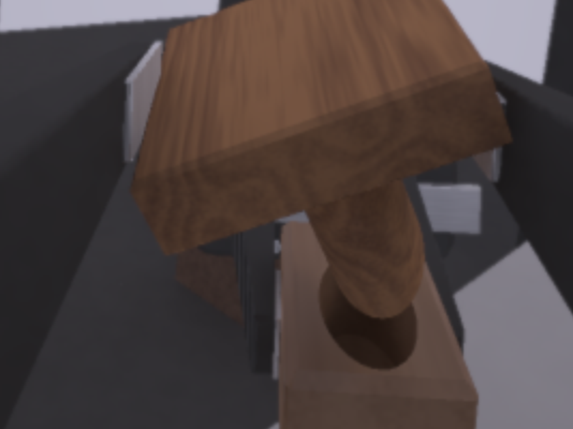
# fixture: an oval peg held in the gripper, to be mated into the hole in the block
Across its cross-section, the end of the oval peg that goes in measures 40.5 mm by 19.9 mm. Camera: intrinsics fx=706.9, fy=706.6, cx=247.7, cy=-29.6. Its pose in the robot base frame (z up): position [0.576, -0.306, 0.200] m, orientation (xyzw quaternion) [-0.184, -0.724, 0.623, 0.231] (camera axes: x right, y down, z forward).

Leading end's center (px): (373, 238)
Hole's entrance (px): (366, 305)
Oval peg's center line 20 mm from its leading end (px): (341, 162)
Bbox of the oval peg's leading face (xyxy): [326, 176, 424, 318]
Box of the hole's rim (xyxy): [318, 255, 417, 369]
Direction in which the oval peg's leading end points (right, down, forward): [0.37, 0.87, 0.32]
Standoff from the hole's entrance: 16 mm
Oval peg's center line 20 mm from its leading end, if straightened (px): (379, 145)
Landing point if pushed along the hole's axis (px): (368, 311)

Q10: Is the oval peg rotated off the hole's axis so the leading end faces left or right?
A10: Right

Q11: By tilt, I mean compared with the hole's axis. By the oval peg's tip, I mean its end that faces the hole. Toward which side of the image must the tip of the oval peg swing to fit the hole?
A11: Left

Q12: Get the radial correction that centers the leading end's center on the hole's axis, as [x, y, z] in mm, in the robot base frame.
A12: [-1.3, -1.9, 0.0]

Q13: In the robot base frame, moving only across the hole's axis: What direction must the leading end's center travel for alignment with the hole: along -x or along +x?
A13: -x

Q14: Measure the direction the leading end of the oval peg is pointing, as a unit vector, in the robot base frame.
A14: [-0.51, 0.08, -0.86]

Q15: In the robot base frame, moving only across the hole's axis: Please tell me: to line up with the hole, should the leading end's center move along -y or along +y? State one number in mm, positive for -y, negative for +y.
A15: 2

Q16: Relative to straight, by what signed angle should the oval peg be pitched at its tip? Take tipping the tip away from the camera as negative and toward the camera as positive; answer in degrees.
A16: +18.3°

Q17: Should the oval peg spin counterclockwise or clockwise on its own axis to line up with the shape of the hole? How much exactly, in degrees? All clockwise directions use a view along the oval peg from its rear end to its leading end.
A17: 0.0 degrees

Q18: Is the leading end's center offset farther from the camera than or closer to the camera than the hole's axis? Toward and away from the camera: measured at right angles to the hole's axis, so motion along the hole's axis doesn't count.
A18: Closer

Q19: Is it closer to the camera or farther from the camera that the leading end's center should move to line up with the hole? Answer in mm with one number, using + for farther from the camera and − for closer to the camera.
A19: 2
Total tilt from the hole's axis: 27.6 degrees
